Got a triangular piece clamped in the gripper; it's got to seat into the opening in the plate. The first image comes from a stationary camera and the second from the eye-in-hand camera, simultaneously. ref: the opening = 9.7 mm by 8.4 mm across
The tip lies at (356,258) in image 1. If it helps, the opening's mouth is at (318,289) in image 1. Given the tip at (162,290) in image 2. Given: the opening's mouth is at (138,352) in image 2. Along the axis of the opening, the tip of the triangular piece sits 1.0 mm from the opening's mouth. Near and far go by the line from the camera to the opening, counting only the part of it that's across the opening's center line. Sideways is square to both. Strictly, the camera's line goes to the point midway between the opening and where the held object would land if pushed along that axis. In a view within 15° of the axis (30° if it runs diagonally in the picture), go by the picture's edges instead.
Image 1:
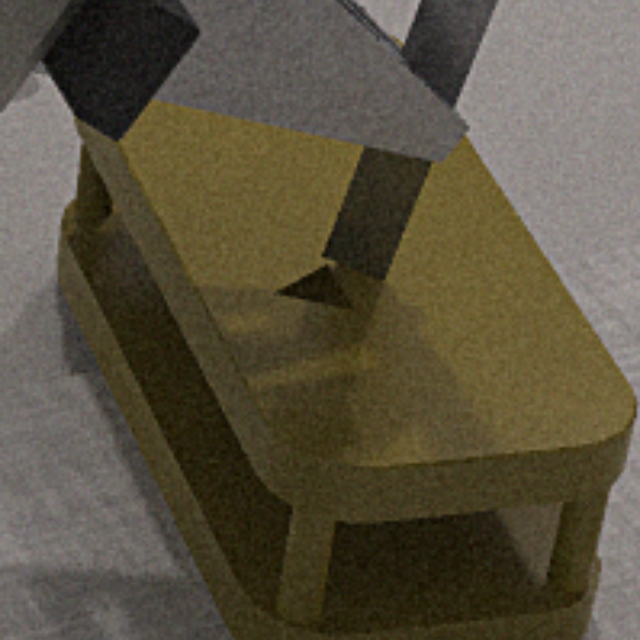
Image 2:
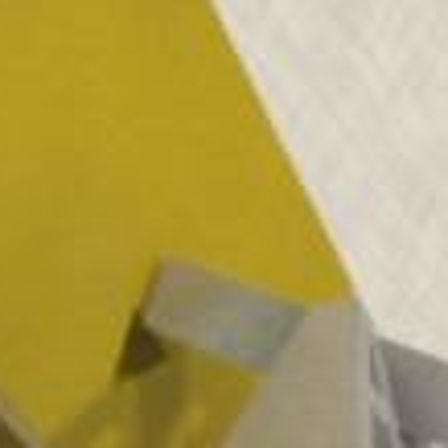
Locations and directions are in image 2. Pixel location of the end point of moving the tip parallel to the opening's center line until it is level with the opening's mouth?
(156,288)
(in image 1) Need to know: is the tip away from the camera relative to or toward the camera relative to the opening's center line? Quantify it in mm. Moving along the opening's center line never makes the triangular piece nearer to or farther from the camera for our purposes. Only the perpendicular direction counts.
Away, 6.1 mm
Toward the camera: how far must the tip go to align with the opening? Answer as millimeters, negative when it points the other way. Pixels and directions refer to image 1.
6.1
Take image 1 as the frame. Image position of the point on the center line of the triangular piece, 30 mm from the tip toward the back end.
(432,68)
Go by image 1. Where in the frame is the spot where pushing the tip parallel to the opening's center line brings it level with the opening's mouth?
(355,265)
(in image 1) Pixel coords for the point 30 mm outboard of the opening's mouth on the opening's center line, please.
(354,68)
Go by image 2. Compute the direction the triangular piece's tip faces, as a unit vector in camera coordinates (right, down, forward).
[-0.89, -0.27, 0.37]
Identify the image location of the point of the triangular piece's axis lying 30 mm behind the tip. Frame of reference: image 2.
(416,391)
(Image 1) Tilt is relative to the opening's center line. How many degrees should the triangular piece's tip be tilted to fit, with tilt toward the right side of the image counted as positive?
9°
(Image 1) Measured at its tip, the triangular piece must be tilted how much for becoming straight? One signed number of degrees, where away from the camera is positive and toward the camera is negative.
-8°
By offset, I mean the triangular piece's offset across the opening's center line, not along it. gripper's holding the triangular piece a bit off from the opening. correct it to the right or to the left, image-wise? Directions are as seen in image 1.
to the left
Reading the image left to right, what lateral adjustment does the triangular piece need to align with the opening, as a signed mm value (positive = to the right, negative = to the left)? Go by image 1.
-3.8 mm
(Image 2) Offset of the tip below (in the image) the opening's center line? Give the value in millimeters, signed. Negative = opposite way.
-7.1
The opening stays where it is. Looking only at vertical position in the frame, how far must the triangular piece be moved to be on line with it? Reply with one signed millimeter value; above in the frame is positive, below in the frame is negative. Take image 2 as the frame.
-7.1 mm
